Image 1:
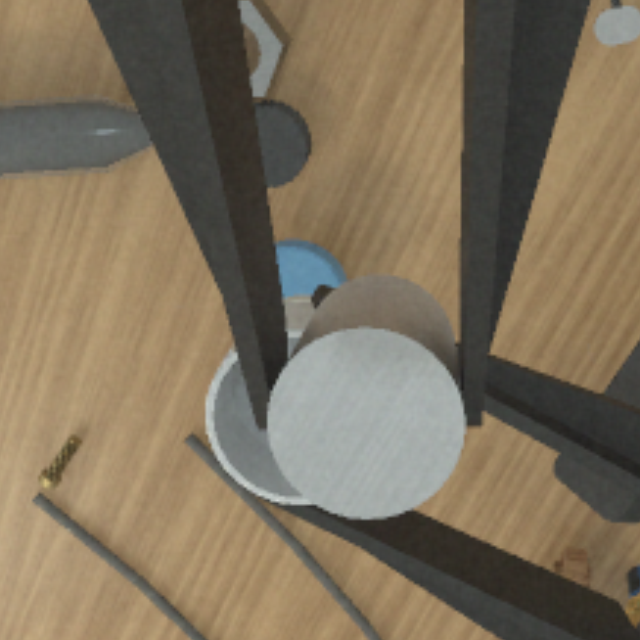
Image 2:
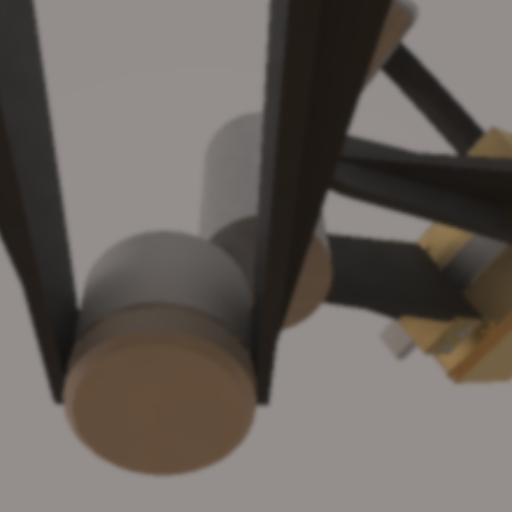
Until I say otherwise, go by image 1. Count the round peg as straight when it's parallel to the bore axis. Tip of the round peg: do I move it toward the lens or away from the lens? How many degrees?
Toward the lens, 2°

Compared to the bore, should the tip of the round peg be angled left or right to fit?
Left.

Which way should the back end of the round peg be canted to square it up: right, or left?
It should be canted right.

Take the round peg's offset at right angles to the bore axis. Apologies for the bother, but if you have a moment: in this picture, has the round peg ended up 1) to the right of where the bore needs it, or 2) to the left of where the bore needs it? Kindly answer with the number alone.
1

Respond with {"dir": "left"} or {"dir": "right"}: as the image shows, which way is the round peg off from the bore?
{"dir": "right"}

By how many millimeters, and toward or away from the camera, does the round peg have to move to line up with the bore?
17.2 mm away from the camera.

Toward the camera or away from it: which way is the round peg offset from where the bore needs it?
Toward
